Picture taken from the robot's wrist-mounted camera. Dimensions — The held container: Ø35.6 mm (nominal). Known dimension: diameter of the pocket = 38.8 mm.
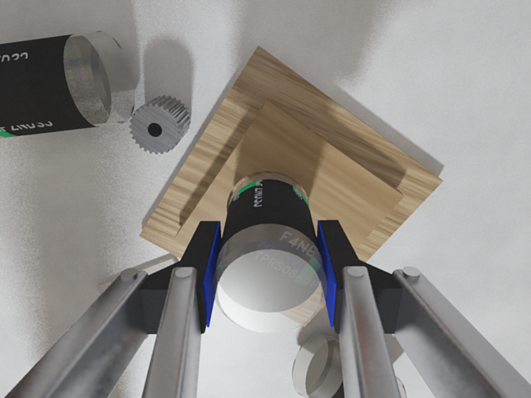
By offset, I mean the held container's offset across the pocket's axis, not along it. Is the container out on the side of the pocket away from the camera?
No
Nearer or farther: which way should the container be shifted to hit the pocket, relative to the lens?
Farther
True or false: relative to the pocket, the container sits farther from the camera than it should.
False
